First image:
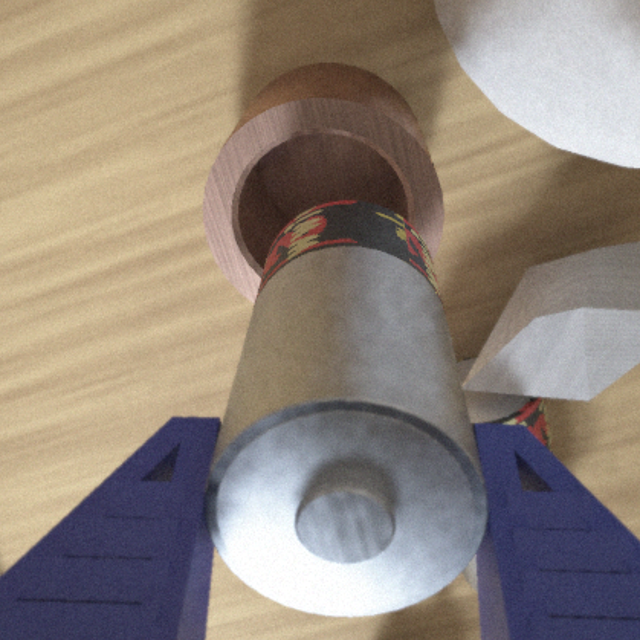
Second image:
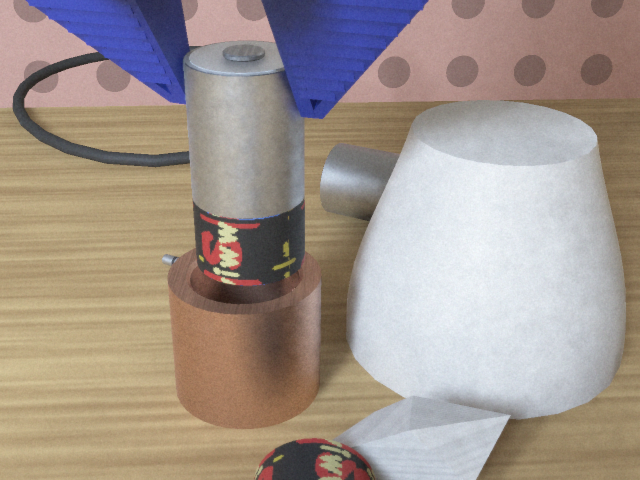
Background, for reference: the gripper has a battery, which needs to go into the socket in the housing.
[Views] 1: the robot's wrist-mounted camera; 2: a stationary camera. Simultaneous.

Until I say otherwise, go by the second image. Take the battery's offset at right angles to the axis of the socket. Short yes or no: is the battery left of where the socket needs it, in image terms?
No
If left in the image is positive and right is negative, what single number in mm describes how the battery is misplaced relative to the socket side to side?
-2 mm
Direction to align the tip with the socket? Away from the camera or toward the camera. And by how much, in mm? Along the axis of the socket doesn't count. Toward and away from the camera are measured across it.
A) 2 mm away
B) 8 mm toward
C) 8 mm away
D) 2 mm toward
C
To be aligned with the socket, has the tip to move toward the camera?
No
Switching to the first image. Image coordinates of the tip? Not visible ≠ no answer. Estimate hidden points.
(349, 279)
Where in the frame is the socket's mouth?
(322, 219)
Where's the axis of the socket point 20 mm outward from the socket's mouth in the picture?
(317, 271)
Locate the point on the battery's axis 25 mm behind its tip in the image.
(347, 368)
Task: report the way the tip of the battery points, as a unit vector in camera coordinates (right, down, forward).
[0.03, -0.42, 0.91]
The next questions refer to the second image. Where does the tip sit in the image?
(251, 258)
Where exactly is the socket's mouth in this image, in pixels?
(244, 273)
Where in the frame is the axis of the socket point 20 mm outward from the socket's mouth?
(242, 201)
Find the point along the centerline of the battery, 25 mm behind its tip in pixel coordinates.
(247, 163)
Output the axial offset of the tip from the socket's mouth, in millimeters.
8 mm
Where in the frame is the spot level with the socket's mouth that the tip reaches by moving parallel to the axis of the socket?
(251, 288)
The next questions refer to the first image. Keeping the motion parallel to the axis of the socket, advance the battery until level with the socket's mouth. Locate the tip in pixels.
(349, 257)
